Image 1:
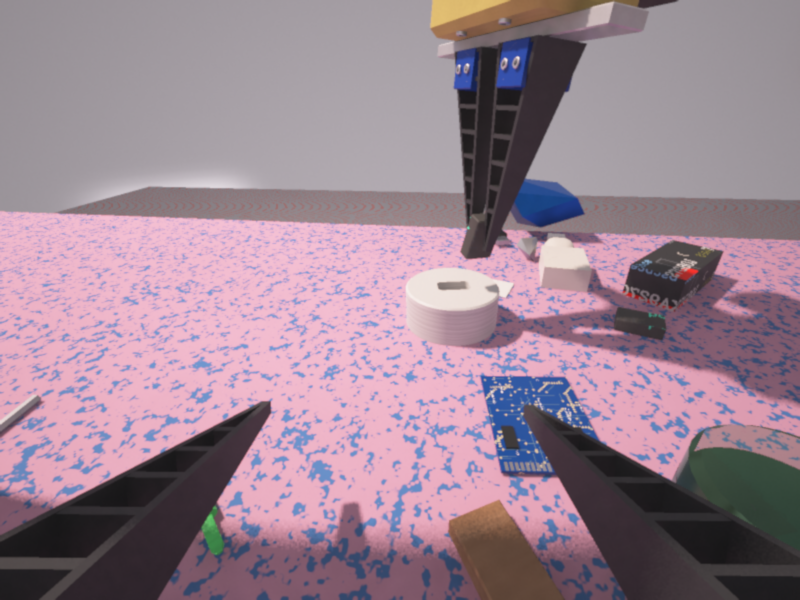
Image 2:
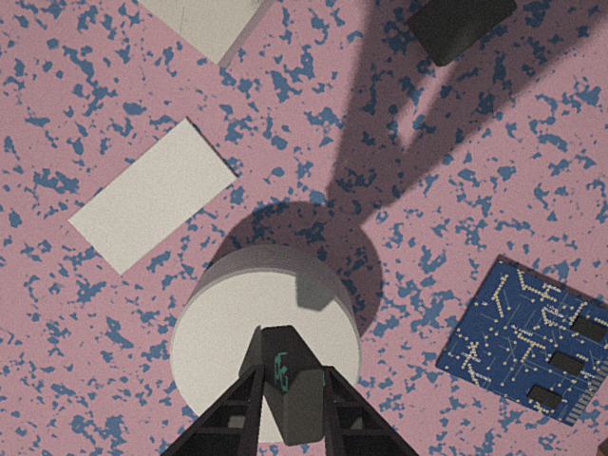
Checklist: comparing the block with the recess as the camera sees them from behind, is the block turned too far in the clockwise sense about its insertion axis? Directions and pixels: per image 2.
No
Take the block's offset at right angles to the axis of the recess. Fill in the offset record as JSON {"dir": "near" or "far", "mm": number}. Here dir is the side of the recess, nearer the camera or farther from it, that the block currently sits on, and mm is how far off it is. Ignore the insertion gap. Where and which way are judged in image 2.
{"dir": "near", "mm": 11}
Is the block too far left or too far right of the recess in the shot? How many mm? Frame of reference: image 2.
Right, 3 mm
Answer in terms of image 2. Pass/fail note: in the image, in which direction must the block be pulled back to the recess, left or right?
Left
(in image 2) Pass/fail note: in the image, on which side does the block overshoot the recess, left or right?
Right
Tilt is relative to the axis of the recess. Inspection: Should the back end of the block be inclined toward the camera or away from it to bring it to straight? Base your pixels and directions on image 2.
The back end should be inclined 7° away from the camera.
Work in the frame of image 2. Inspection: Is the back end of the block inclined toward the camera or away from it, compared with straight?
The back end is inclined 7° toward the camera.
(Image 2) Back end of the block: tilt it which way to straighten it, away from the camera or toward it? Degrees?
Away from the camera, 7°
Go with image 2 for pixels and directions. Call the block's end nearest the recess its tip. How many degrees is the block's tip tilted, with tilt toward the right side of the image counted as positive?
-15°
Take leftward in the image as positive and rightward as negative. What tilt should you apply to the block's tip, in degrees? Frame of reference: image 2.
-15°
